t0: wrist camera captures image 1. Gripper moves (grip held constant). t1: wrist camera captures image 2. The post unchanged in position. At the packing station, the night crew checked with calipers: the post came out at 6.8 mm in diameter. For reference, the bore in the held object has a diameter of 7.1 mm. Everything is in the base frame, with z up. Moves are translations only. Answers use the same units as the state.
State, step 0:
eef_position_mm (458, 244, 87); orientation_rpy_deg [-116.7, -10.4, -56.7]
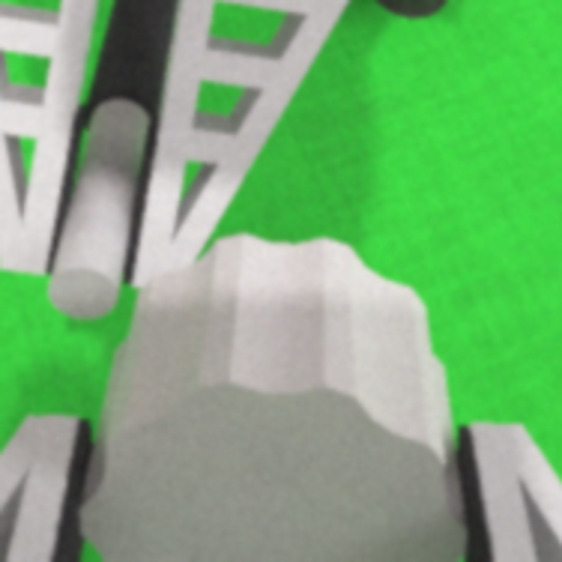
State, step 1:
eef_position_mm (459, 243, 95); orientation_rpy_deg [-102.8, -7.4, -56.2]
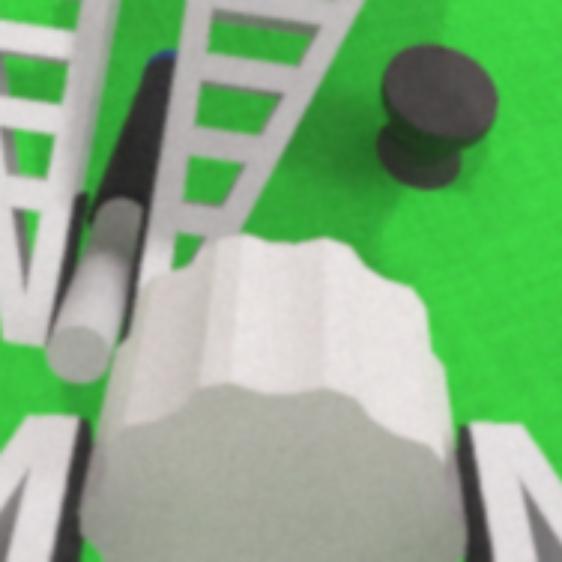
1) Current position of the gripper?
(459, 243, 95)
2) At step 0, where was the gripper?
(458, 244, 87)
